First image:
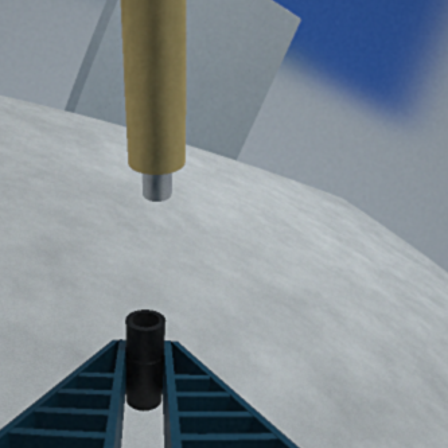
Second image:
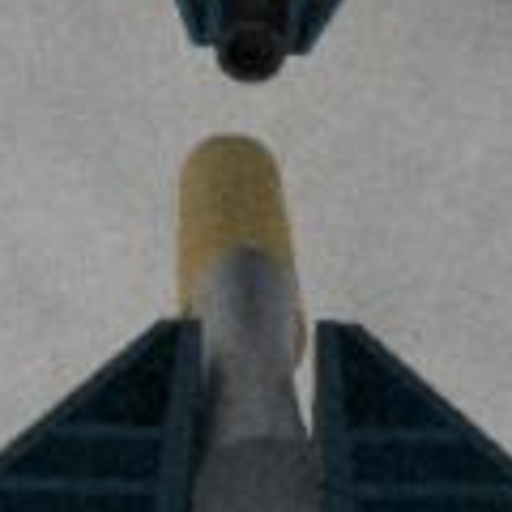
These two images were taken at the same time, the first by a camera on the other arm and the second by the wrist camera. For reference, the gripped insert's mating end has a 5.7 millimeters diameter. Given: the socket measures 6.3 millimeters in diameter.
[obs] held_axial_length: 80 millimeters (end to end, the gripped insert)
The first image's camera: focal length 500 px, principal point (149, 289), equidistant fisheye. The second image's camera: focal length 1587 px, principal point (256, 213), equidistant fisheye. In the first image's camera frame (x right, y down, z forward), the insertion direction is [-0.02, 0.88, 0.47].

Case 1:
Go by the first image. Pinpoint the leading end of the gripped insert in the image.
(157, 194)
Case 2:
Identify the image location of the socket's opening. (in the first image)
(145, 319)
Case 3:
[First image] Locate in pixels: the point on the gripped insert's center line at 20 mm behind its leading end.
(155, 97)
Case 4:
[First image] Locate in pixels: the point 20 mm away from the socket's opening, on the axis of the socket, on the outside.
(147, 235)
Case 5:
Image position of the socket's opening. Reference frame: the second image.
(250, 52)
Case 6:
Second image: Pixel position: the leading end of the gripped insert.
(228, 161)
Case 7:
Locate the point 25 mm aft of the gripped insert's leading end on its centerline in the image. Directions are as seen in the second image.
(234, 241)
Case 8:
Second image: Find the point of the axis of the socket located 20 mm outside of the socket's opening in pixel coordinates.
(245, 127)
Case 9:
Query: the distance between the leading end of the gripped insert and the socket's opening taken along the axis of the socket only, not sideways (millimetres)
28.8
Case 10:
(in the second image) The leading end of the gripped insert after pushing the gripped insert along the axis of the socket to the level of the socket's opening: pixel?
(237, 48)
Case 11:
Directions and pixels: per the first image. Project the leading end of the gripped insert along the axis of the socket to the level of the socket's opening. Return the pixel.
(153, 320)
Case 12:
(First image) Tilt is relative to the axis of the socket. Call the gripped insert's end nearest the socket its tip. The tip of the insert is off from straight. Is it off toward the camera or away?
away
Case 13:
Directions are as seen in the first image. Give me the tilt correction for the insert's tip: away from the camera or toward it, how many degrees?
Toward the camera, 12°
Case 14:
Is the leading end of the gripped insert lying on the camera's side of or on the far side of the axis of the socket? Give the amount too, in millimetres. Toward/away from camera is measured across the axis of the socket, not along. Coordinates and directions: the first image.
0.4 mm to the camera's side
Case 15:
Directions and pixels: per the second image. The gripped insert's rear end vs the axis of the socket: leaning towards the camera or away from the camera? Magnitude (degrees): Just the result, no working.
12 deg towards
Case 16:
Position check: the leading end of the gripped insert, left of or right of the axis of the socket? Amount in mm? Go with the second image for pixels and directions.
1.7 mm left
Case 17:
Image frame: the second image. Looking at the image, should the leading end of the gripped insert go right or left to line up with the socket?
Right
